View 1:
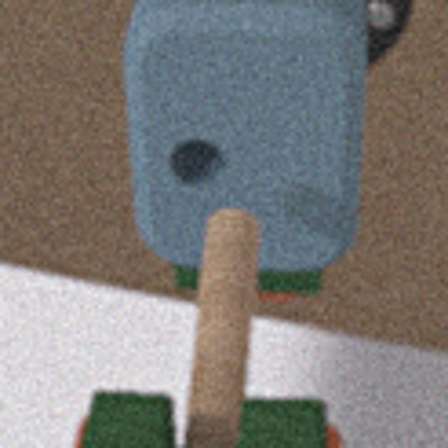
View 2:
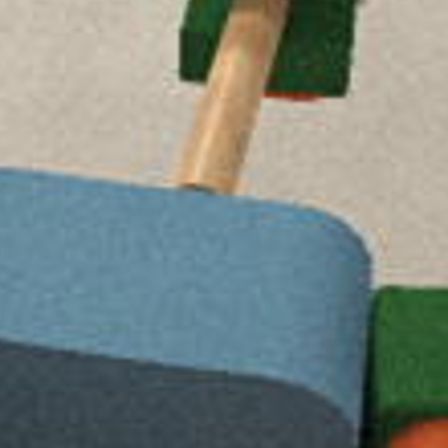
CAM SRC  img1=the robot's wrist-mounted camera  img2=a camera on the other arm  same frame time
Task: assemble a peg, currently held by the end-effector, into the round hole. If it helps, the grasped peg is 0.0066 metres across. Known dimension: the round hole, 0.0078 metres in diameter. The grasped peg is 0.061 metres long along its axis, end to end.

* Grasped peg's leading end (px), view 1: x=234, y=228
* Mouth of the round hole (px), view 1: x=198, y=163
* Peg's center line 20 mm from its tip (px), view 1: x=222, y=348
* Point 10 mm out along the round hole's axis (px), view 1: x=190, y=212
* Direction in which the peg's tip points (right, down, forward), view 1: [-0.01, -0.62, 0.79]
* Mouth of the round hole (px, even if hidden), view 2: x=164, y=240
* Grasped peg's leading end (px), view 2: x=198, y=207
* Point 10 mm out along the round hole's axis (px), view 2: x=182, y=172
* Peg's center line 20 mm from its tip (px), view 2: x=234, y=91
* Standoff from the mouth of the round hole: 11.0 mm
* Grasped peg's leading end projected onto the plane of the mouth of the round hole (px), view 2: x=180, y=282
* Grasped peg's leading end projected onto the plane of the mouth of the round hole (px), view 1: x=240, y=175
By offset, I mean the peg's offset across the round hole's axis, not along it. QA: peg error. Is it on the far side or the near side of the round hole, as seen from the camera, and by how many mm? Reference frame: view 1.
Far side, 0.8 mm
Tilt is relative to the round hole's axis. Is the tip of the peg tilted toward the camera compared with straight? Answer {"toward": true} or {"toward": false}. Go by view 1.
{"toward": true}
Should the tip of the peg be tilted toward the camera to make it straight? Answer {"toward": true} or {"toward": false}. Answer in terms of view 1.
{"toward": false}
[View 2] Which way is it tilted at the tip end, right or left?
left
